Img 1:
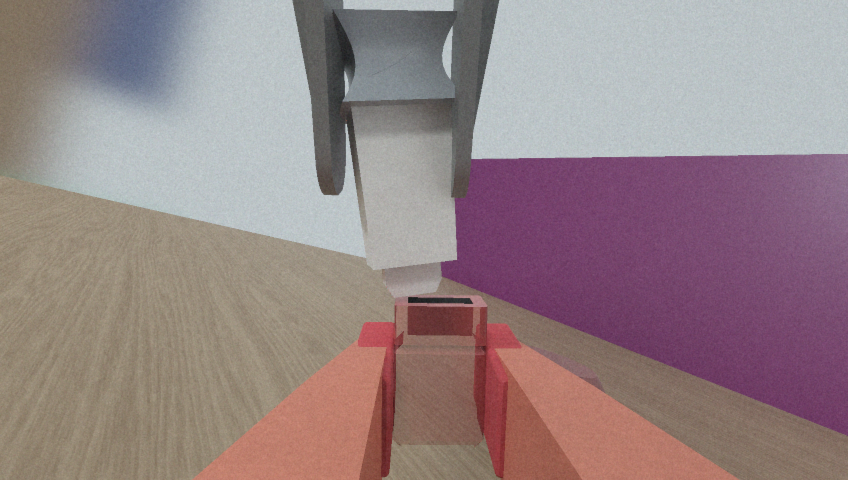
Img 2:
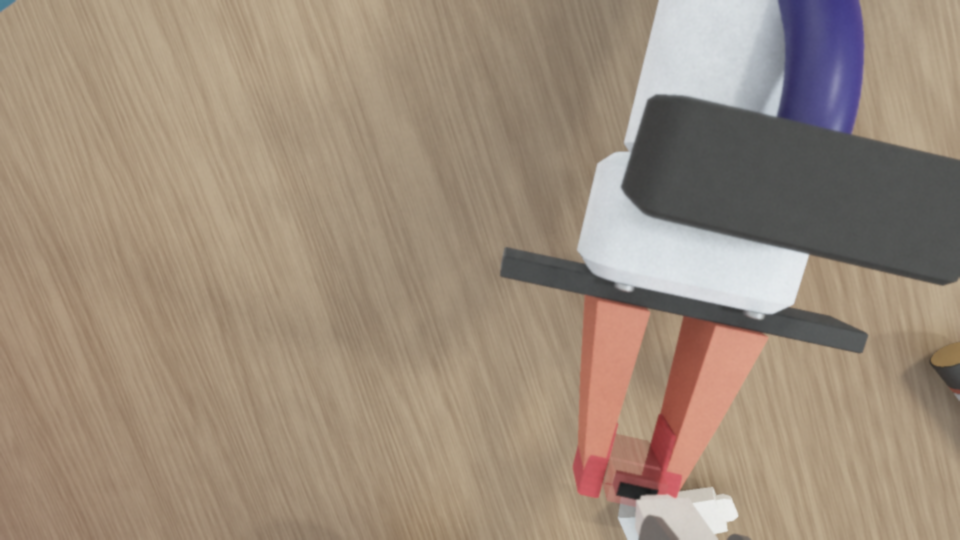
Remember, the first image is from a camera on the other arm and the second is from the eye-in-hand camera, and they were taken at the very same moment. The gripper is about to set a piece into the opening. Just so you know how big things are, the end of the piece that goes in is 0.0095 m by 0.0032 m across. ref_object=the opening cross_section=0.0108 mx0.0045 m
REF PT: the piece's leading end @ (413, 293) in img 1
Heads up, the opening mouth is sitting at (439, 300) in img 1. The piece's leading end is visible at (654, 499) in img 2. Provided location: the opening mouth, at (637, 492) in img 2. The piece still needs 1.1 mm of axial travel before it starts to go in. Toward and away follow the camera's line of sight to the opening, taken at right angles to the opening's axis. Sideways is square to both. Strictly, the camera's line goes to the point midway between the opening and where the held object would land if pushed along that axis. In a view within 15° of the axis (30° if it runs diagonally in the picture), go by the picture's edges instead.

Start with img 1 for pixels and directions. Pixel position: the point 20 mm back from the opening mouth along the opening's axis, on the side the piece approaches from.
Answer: (442, 181)

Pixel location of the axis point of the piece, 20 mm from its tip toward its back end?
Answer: (402, 175)

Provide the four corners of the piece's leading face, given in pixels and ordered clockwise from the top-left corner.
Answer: (391, 295), (432, 289), (435, 291), (393, 297)

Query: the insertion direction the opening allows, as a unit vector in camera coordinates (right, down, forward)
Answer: [-0.02, 1.00, 0.08]

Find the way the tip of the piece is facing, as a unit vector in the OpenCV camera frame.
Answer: [0.09, 0.99, 0.08]

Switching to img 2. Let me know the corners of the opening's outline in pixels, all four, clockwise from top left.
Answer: (619, 481), (659, 490), (654, 504), (615, 495)

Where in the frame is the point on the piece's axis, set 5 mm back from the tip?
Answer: (661, 511)

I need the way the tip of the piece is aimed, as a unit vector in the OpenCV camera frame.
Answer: [-0.04, -0.23, 0.97]

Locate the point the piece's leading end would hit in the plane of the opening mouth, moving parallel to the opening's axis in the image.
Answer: (653, 496)

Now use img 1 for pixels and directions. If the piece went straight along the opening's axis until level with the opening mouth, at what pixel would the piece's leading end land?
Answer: (413, 299)

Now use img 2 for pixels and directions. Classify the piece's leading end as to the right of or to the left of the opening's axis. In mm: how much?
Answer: 3.7 mm right

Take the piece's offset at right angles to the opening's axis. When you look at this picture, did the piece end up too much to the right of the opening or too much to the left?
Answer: right

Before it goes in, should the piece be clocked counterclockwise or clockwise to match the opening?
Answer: clockwise

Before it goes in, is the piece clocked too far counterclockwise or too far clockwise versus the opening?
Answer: counterclockwise

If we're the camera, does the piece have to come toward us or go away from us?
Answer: toward us

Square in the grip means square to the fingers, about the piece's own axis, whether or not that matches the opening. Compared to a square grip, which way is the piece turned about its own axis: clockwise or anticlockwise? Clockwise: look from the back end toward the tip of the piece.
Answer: Anticlockwise

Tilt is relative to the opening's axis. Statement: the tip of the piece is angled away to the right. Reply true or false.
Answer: false

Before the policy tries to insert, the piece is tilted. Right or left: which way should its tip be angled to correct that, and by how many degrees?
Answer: Right, 5 degrees

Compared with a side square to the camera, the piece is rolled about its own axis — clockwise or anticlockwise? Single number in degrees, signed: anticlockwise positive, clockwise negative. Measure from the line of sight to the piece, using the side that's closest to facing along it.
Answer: -27

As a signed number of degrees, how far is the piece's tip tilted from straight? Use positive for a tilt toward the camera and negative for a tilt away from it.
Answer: +4°

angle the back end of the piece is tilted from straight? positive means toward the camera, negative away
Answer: -4°

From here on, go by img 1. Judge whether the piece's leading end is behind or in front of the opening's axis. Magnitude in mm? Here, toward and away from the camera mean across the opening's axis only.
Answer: 0.1 mm in front

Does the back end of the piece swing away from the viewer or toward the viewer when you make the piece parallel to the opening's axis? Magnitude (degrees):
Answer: 0 deg

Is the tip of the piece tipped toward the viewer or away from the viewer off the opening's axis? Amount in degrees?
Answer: 0 deg
